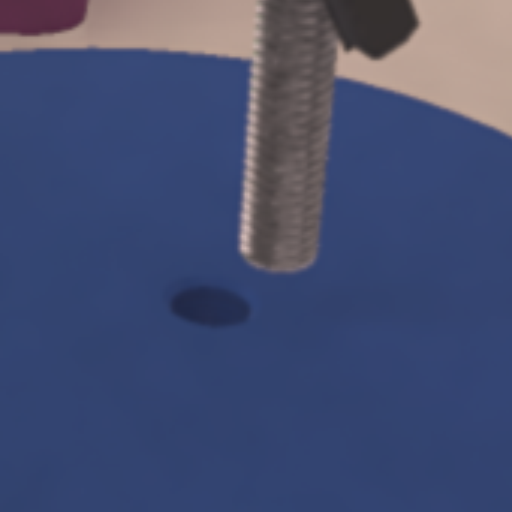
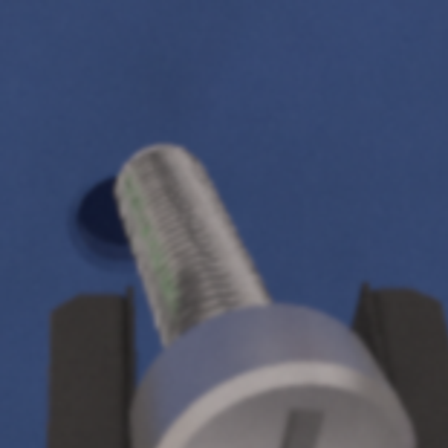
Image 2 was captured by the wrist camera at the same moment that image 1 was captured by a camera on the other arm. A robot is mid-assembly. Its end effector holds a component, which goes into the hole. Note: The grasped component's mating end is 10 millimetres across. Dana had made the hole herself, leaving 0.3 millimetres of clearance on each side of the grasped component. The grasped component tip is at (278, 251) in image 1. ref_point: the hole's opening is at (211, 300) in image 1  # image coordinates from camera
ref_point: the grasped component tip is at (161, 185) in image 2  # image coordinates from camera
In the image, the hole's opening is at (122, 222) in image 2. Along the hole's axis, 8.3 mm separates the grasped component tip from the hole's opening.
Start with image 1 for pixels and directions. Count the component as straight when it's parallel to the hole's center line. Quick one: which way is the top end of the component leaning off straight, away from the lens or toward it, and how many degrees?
Toward the lens, 8°

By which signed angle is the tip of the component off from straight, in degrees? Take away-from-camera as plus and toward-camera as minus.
+8°

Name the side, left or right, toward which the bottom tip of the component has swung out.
right

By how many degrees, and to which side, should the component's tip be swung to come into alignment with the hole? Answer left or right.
2 degrees, left

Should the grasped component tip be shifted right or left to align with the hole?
left

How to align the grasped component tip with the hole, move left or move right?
left

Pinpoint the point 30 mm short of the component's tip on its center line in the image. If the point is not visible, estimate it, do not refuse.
(295, 42)

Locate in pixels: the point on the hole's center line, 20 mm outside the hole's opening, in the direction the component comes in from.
(225, 162)

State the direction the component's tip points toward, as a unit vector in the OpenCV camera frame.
[0.03, 0.82, 0.57]

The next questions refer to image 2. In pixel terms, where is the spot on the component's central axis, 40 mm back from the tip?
(238, 372)

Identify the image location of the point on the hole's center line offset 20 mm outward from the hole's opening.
(128, 283)

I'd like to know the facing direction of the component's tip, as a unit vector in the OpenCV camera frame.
[-0.08, -0.25, 0.97]

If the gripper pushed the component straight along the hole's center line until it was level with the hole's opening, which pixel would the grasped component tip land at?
(156, 165)

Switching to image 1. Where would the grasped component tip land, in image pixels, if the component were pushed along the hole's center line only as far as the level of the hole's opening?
(271, 307)

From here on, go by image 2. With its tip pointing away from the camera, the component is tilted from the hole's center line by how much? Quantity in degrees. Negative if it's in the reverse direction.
-6

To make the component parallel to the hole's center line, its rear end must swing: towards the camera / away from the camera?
towards
